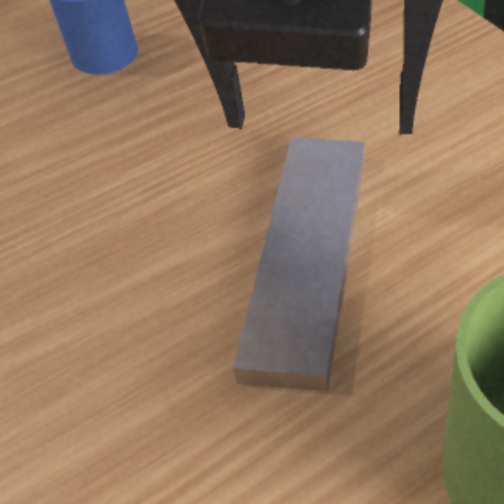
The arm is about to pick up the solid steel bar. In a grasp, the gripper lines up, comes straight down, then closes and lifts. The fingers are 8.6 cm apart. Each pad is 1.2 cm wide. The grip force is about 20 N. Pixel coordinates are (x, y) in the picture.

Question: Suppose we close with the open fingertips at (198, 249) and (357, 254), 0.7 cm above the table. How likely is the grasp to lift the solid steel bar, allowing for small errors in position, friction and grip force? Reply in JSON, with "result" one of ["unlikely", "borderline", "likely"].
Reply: {"result": "likely"}
